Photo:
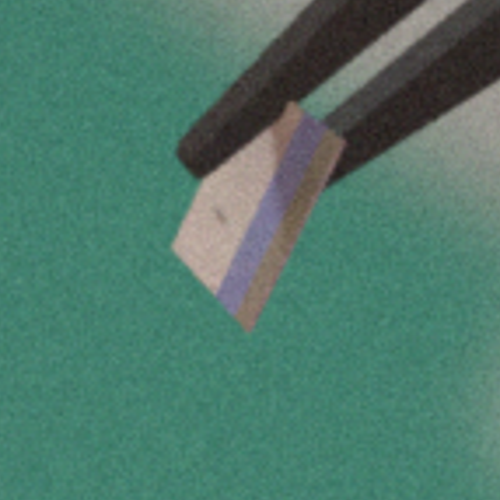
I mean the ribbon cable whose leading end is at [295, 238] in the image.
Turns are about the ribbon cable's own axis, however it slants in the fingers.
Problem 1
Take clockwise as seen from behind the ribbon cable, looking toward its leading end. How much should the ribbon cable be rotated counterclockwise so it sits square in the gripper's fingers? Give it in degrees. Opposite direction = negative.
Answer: 30.2
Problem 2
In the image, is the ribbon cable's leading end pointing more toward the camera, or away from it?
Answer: Toward
